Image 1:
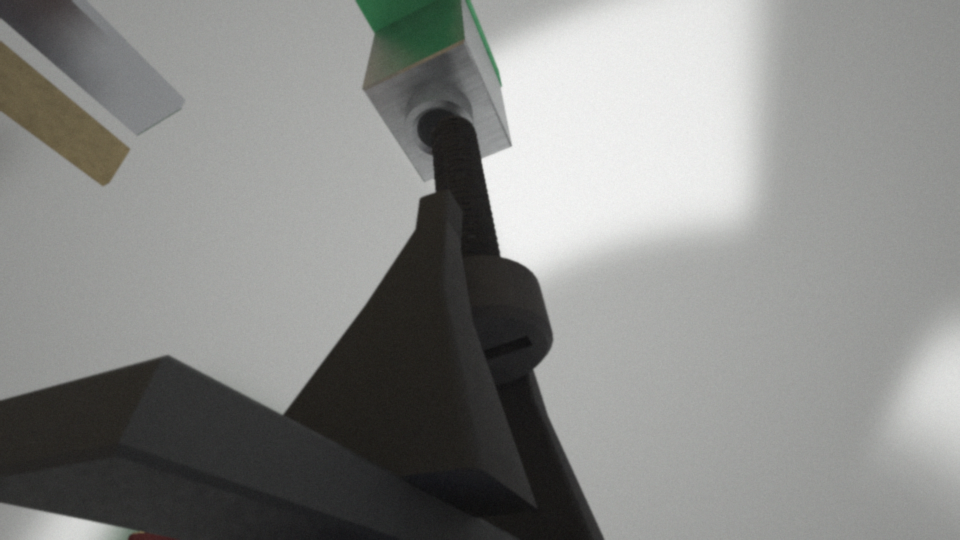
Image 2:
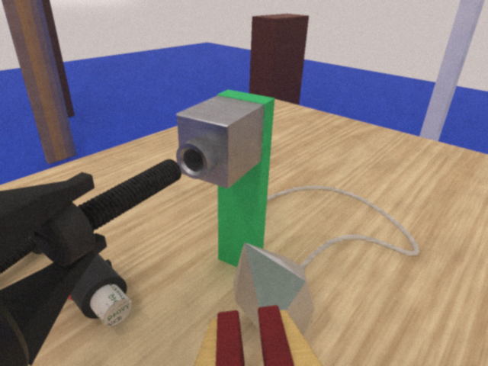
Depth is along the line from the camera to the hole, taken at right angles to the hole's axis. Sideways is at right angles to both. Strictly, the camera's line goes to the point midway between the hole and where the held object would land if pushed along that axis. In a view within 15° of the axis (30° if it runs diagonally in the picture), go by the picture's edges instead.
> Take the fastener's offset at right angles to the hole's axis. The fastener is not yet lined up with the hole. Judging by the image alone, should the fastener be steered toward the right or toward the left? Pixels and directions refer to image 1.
Toward the left

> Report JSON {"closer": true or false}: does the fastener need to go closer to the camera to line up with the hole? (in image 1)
{"closer": false}

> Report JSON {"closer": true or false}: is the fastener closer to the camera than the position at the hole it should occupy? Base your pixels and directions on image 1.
{"closer": true}

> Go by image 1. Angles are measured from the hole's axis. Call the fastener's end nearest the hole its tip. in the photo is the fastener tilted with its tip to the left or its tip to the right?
left

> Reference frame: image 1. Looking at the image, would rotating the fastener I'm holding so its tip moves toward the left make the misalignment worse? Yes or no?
Yes

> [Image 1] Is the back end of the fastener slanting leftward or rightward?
It slants rightward.
